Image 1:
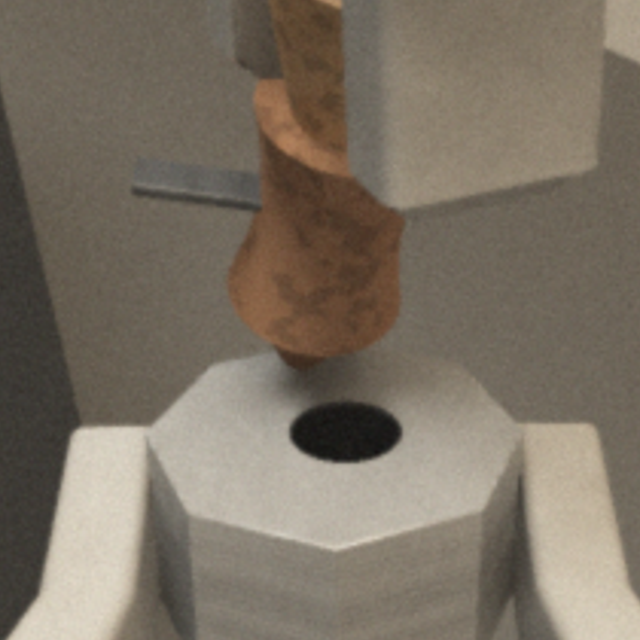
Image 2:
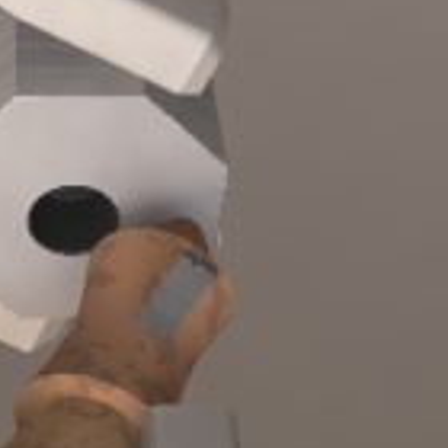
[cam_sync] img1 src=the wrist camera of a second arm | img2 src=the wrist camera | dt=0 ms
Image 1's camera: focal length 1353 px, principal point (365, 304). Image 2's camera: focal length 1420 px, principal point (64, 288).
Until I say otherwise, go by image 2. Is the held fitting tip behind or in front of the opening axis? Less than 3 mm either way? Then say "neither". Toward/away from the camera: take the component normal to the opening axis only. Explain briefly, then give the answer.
Image 2: leading end at (185, 232), opening at (73, 221)
Image 1: leading end at (300, 353), opening at (345, 431)
Let g be the gap along the axis, d the offset away from image 2's camera, and s the offset to the right in image 2
s ≈ 10.4 mm
In image 2 it looks 1.6 mm out along the axis: 0.65 g + 0.76 d - 0.04 s = 1.6
In image 1 it looks -3.7 mm across the axis (right is positive): 0.87 d - 0.49 s = -3.7
Solving: g = 1.2 mm, d = 1.6 mm
Answer: neither

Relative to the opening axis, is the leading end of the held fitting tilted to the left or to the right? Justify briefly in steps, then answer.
Leading end at (185, 232)
20 mm back along its center line: (116, 380)
If it were straight, that would be at (206, 388)
The difference has a component of 88.5 px to the left
At about 11.81 px/mm, that's 88.5 / 11.81 = 7.5 mm
Its rear end leans asin(7.5 / 20) = 22° that way, so its leading end points to the right
Answer: right

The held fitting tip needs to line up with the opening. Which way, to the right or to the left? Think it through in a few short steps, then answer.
Leading end at (185, 232), opening at (73, 221)
Gap along the axis ≈ 1.4 mm
Pushed straight in, it lands at (183, 222)
Its miss has a component of 109.8 px to the right
Scale that way ≈ 10.52 px/mm
Offset = 109.8 / 10.52 = 10.4 mm
Answer: left
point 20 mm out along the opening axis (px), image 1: (344, 193)
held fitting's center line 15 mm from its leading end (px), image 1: (328, 226)
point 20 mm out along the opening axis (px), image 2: (81, 374)
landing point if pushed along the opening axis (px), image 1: (300, 367)

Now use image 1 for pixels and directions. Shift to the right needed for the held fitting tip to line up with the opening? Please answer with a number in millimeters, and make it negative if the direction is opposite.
3.5
